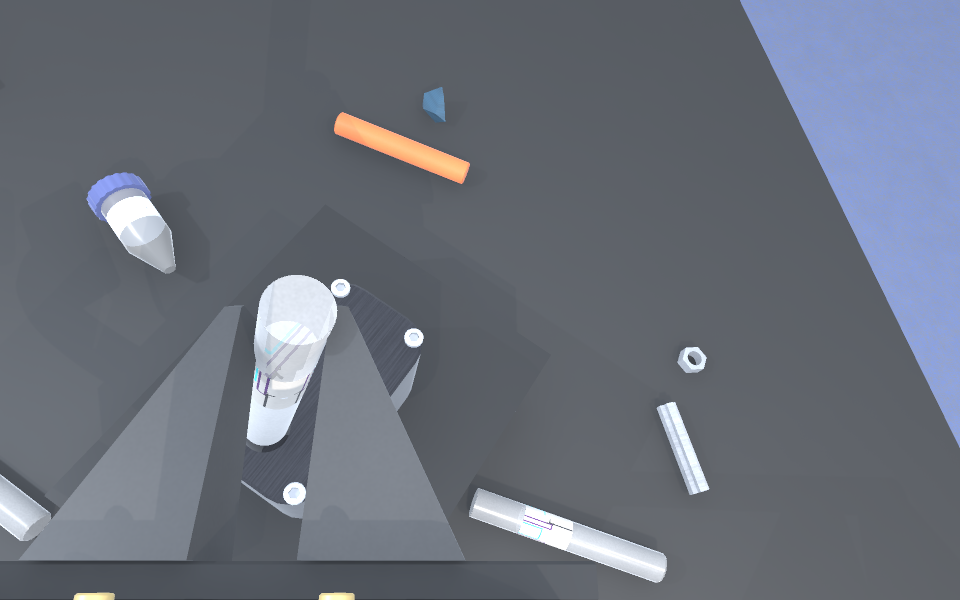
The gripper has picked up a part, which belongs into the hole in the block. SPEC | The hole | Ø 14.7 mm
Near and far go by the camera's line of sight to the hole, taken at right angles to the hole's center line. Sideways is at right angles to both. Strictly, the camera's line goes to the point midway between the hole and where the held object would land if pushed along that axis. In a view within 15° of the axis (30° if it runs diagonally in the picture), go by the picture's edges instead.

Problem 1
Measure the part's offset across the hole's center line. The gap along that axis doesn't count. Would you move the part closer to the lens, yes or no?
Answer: Yes

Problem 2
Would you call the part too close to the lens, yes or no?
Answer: No

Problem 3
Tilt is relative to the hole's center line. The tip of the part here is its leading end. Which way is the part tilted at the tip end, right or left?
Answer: Left

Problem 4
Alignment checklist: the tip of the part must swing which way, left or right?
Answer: right

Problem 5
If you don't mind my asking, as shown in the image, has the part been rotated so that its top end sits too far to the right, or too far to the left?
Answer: Its top end sits 8.8° too far to the right.
